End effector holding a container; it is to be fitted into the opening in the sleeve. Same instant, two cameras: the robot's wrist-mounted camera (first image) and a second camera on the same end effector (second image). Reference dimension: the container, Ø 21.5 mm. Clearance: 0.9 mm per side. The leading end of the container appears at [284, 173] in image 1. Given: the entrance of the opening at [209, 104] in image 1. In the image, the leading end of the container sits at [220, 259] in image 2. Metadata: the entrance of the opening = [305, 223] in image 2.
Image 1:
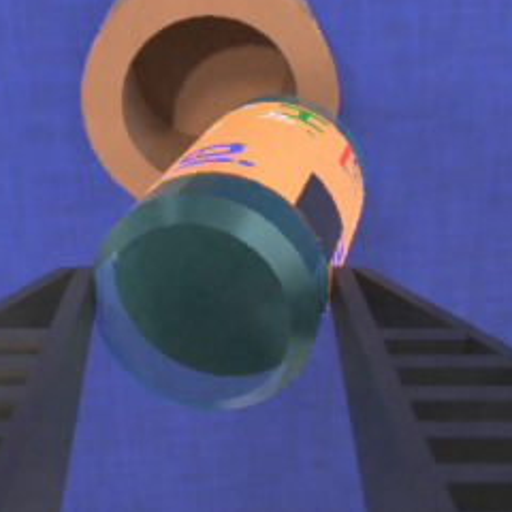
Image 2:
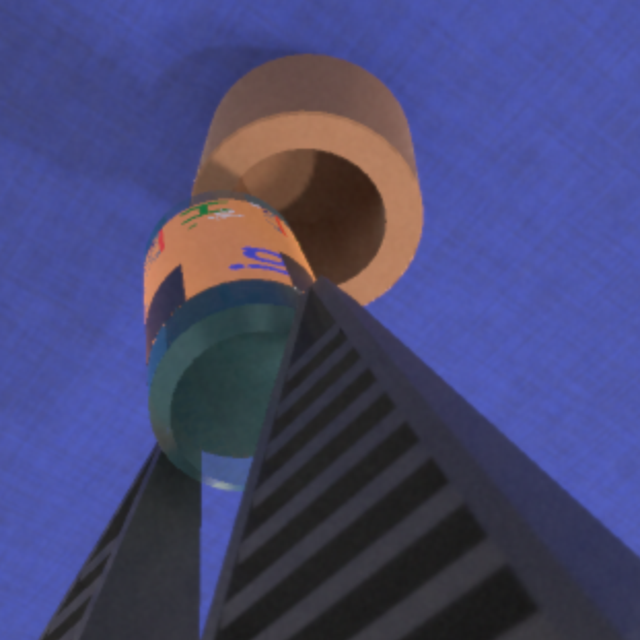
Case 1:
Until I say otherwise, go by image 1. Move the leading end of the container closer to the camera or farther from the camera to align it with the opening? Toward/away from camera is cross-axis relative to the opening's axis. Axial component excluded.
Closer

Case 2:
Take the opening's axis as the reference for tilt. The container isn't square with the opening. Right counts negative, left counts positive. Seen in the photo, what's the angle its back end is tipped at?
14°

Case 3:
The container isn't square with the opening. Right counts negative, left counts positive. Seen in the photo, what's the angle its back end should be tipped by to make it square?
-14°

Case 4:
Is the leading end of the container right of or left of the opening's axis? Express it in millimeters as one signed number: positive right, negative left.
8.7

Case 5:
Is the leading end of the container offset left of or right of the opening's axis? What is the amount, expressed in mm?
Right, 8.7 mm

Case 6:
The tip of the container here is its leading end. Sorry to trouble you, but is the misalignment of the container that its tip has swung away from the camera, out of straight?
Yes

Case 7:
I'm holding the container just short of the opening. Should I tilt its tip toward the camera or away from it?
Toward the camera.

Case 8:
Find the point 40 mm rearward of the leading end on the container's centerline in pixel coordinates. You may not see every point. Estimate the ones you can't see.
[202, 302]

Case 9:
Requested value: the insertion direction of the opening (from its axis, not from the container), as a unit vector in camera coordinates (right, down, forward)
[0.00, -0.41, 0.91]

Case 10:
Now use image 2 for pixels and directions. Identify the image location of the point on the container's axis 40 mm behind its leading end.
[254, 398]

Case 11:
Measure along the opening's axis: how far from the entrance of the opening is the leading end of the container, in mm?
6.1 mm

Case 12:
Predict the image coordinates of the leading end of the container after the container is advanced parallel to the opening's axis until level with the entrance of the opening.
[225, 238]

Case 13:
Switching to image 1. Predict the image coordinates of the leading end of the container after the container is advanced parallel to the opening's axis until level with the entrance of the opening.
[281, 157]
